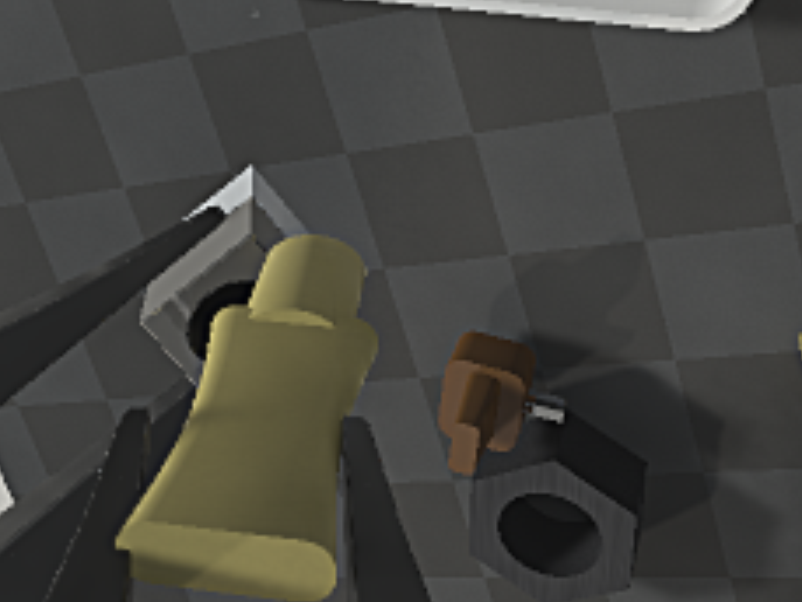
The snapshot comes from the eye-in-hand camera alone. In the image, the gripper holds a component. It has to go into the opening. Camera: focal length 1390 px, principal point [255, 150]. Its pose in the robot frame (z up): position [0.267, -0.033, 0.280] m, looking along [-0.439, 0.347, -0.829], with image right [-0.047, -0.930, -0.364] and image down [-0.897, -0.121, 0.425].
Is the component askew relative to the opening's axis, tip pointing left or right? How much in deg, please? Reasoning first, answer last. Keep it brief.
Tip at [315, 267]
50 mm back along its center line: [259, 448]
If it were straight, that would be at [335, 398]
The difference has a component of 76.9 px left
At about 9.13 px/mm, that's 76.9 / 9.13 = 8.4 mm
Its tail end leans asin(8.4 / 50) = 10° that way, so its tip points right
Final answer: 10° right
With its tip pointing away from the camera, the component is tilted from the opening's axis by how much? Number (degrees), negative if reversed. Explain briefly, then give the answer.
Tip at [315, 267]
50 mm back along its center line: [259, 448]
If it were straight, that would be at [335, 398]
The difference has a component of 51.0 px away from the camera
At about 8.57 px/mm, that's 51.0 / 8.57 = 6.0 mm
Its tail end leans asin(6.0 / 50) = 7° that way, so its tip points towards the camera
Final answer: -7
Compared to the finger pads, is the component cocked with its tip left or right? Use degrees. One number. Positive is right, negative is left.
9
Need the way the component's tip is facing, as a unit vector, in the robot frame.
[-0.13, 0.21, -0.97]
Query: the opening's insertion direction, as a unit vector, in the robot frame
[-0.25, 0.36, -0.90]
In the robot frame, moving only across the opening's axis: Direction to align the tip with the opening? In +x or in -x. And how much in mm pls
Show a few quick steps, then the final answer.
Move right ≈ -12.5 mm, along [-0.01, -0.93, -0.37]
Move away from the camera ≈ 10.2 mm, along [-0.97, -0.09, 0.23]
x: -12.5 × -0.01 + 10.2 × -0.97 = -9.8 mm
Final answer: 9.8 mm -x
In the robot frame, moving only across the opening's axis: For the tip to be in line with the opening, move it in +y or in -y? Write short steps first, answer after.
Move right ≈ -12.5 mm, along [-0.01, -0.93, -0.37]
Move away from the camera ≈ 10.2 mm, along [-0.97, -0.09, 0.23]
y: -12.5 × -0.93 + 10.2 × -0.09 = 10.7 mm
Final answer: +y
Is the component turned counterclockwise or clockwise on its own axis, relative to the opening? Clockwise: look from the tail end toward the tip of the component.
clockwise
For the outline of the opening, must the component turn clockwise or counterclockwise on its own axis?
counterclockwise
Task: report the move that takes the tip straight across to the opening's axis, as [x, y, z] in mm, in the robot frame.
[-9.7, 10.8, 7.0]
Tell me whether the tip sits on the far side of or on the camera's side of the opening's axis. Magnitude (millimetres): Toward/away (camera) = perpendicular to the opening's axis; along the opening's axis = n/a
10.2 mm to the camera's side
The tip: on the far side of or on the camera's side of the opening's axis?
camera's side
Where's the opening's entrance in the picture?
[232, 322]
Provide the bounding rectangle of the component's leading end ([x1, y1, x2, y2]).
[269, 234, 363, 299]
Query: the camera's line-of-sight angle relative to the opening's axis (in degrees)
19
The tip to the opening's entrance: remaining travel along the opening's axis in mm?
6.8 mm
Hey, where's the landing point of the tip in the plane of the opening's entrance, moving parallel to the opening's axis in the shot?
[314, 254]
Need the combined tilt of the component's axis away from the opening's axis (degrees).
12
